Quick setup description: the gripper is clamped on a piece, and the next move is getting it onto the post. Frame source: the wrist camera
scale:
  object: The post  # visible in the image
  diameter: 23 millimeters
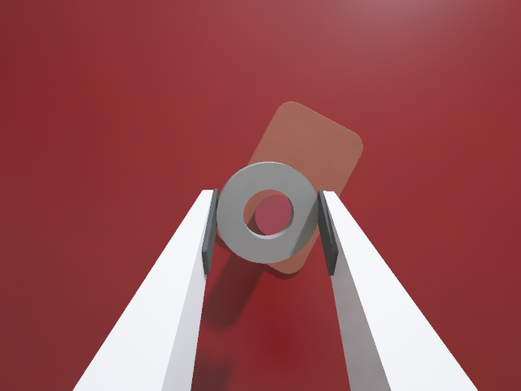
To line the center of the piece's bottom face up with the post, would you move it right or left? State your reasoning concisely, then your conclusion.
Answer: Leading end at (267, 211), post at (276, 216)
Gap along the axis ≈ 22.3 mm
Pushed straight on, it lands at (266, 211)
Its miss has a component of 10.4 px left
Scale that way ≈ 1.86 px/mm
Offset = 10.4 / 1.86 = 5.6 mm
Answer: right
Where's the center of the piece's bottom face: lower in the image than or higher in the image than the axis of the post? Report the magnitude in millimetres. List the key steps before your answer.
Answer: Leading end at (267, 211), post at (276, 216)
Gap along the axis ≈ 22.3 mm
Pushed straight on, it lands at (266, 211)
Its miss has a component of 5.0 px up in the image
Scale that way ≈ 1.86 px/mm
Offset = 5.0 / 1.86 = 2.7 mm
Answer: higher, 2.7 mm
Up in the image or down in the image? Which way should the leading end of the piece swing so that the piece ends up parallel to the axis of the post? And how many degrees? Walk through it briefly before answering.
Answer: Leading end at (267, 211)
10 mm back along its center line: (270, 217)
If it were straight, that would be at (267, 212)
The difference has a component of 5.3 px down in the image
At about 2.27 px/mm, that's 5.3 / 2.27 = 2.3 mm
Its back end leans asin(2.3 / 10) = 13° that way, so its leading end points up in the image
Answer: down, 13°
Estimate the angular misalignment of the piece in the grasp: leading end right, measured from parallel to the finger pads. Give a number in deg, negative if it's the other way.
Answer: -9
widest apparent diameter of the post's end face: 43 px
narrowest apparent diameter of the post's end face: 42 px
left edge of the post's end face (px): (255, 216)
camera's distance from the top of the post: 17.9 cm
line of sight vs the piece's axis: 18°
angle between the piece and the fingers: 26°
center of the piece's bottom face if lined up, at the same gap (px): (278, 217)
